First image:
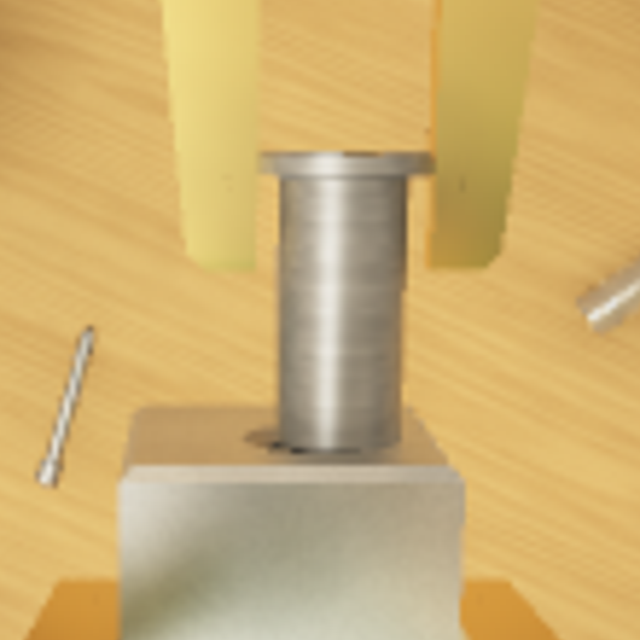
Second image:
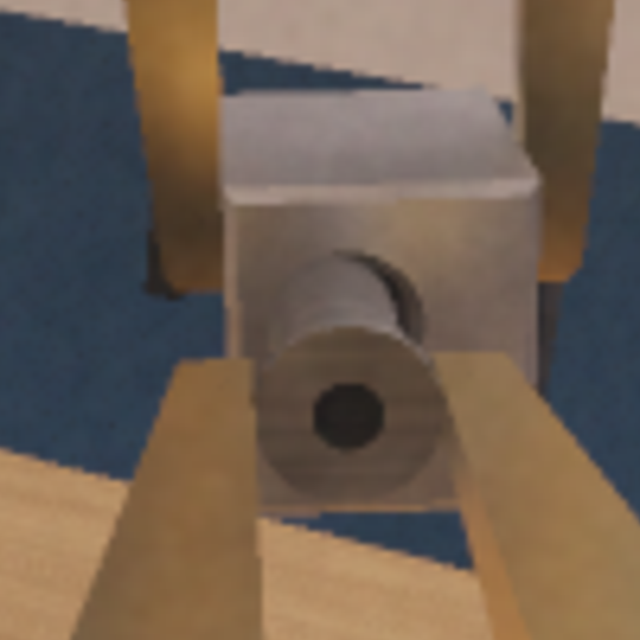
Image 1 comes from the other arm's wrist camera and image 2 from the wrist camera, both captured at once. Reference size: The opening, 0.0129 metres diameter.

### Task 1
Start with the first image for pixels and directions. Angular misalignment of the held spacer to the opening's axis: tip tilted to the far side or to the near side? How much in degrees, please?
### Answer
0°
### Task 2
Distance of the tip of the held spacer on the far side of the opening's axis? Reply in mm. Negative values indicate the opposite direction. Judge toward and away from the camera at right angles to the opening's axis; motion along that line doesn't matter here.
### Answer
-1
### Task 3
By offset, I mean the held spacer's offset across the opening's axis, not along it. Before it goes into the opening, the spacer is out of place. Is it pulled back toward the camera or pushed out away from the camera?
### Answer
Pulled back
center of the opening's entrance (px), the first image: (320, 438)
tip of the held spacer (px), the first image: (338, 439)
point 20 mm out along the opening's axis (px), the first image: (324, 236)
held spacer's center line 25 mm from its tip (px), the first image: (343, 183)
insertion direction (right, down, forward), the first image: [0.00, 0.97, 0.26]
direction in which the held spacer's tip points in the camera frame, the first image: [0.00, 0.97, 0.26]
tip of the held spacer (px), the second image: (331, 315)
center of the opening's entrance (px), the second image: (348, 326)
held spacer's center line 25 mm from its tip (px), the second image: (346, 404)
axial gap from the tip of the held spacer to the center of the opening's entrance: 0 mm
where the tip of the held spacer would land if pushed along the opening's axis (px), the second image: (331, 314)
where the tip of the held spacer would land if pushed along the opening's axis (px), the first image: (338, 441)
